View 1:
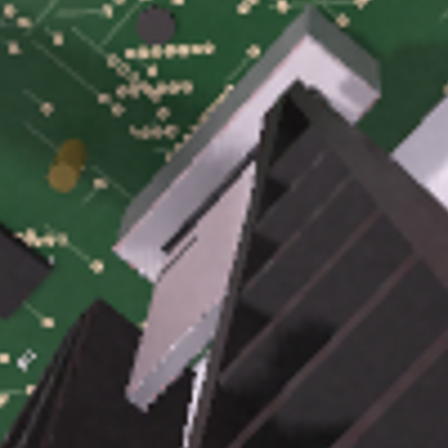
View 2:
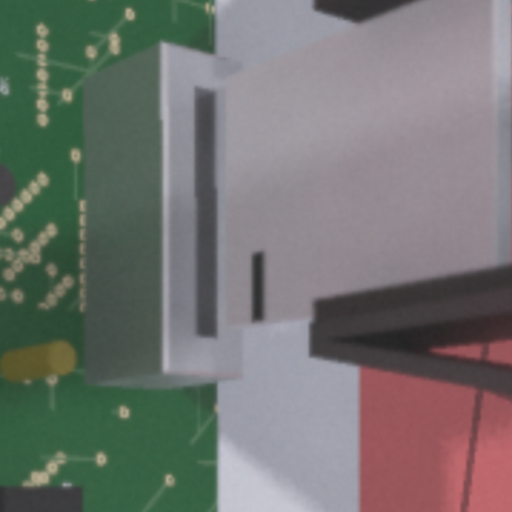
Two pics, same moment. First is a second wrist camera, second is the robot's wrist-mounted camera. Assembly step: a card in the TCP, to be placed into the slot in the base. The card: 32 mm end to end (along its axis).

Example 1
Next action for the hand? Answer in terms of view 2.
It's lined up and straight, so push it straight in.

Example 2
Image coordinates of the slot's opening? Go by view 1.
[244, 175]

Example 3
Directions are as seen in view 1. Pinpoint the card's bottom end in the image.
[243, 187]

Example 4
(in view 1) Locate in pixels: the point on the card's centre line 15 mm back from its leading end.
[234, 240]

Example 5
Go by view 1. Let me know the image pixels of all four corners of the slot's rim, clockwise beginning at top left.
[310, 83], [330, 100], [180, 264], [160, 249]

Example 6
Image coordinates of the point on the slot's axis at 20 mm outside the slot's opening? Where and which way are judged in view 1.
[233, 243]

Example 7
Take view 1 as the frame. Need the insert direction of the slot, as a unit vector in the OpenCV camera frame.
[-0.01, -0.29, 0.96]

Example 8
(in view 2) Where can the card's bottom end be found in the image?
[233, 203]

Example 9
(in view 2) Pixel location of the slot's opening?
[206, 212]

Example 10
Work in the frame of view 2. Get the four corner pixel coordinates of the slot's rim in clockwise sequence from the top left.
[194, 85], [216, 91], [217, 338], [195, 336]

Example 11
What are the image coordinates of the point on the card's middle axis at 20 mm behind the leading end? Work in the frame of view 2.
[388, 160]

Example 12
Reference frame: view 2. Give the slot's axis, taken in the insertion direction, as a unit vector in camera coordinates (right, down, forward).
[-0.59, 0.01, 0.81]

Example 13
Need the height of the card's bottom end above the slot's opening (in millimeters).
4.1 mm

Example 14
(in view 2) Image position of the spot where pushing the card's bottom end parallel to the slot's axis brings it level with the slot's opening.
[206, 211]

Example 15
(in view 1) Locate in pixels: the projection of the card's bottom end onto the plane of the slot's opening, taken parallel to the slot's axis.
[245, 174]

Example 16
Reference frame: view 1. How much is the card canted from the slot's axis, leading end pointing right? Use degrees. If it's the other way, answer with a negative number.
0

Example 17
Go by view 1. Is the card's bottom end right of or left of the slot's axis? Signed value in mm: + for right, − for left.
0.0
